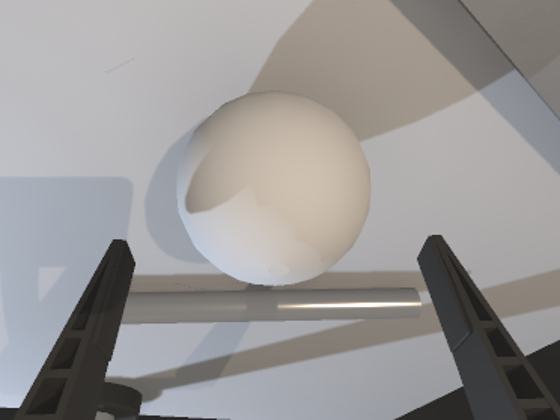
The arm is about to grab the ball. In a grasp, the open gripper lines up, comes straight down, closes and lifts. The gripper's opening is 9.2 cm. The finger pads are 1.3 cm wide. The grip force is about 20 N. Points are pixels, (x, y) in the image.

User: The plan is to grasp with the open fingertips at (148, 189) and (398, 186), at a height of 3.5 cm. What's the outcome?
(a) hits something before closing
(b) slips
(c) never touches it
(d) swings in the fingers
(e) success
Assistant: e
